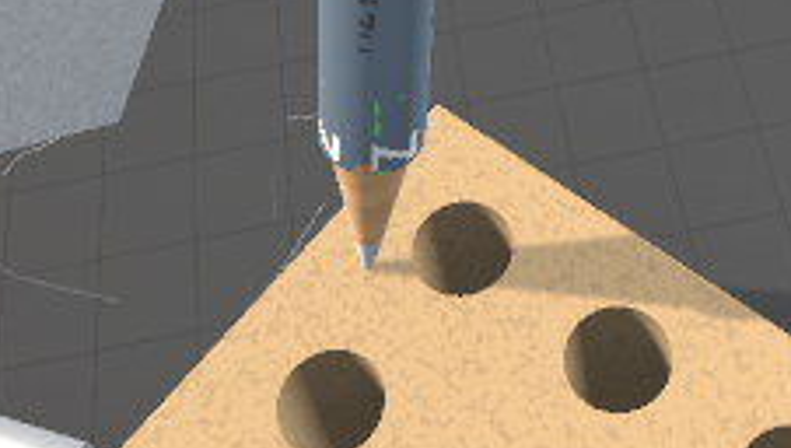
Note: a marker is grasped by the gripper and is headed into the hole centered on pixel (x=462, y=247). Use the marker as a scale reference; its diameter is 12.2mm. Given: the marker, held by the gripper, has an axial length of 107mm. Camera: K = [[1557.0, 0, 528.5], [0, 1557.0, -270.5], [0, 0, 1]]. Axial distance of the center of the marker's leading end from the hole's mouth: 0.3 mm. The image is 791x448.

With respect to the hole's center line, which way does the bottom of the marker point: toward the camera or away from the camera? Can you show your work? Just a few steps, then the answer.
Bottom at (368, 266)
30 mm back along its center line: (373, 104)
If it were straight, that would be at (324, 131)
The difference has a component of 14.8 px away from the camera
At about 7.62 px/mm, that's 14.8 / 7.62 = 1.9 mm
Its upper end leans asin(1.9 / 30) = 4° that way, so its bottom points toward the camera
=> Toward

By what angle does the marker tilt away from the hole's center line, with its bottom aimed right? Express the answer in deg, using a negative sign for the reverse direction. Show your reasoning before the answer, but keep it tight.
Bottom at (368, 266)
30 mm back along its center line: (373, 104)
If it were straight, that would be at (324, 131)
The difference has a component of 53.6 px right
At about 9.21 px/mm, that's 53.6 / 9.21 = 5.8 mm
Its upper end leans asin(5.8 / 30) = 11° that way, so its bottom points left
=> -11

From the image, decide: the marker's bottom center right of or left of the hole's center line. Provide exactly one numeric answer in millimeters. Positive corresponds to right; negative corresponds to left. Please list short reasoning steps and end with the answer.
Bottom at (368, 266), hole at (462, 247)
Gap along the axis ≈ 0.3 mm
Pushed straight in, it lands at (368, 267)
Its miss has a component of 95.6 px left
Scale that way ≈ 8.25 px/mm
Offset = 95.6 / 8.25 = 11.6 mm
=> -11.6

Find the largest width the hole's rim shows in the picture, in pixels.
104 px

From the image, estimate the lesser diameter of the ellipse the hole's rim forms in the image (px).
93 px

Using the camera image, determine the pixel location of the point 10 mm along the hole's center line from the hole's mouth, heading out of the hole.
(452, 205)
